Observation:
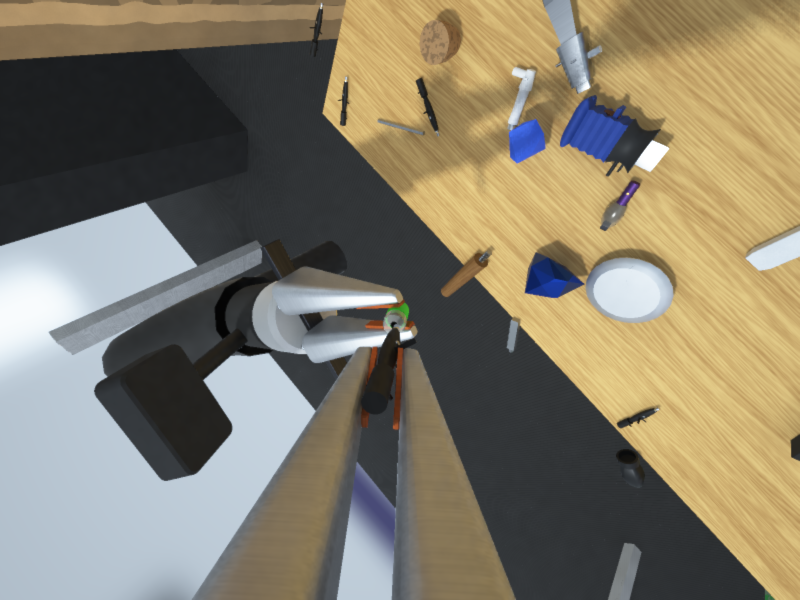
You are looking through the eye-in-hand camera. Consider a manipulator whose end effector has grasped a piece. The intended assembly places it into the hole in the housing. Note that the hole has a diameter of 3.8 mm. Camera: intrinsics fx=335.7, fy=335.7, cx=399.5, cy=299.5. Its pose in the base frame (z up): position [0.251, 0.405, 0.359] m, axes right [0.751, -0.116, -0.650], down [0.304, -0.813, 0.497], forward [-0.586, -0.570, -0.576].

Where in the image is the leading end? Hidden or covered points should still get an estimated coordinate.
(397, 327)
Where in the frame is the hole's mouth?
(394, 325)
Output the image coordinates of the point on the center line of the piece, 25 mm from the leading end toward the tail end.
(390, 349)
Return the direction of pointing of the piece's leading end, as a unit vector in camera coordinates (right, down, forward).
[0.11, -0.30, 0.95]
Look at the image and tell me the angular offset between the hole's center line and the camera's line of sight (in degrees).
23
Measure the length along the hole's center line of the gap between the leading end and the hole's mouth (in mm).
2.4
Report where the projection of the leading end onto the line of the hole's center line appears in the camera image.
(393, 326)
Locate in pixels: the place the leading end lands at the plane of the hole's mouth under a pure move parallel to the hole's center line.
(397, 325)
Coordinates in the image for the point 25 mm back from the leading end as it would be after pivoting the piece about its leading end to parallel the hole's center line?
(390, 349)
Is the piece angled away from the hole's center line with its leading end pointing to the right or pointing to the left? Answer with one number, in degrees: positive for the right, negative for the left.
0
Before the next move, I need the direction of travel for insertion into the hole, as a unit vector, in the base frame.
[-0.57, -0.31, -0.76]
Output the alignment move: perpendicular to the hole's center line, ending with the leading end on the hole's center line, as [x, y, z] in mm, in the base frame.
[-1.5, 0.3, 1.0]
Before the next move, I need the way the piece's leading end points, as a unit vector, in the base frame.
[-0.57, -0.31, -0.76]
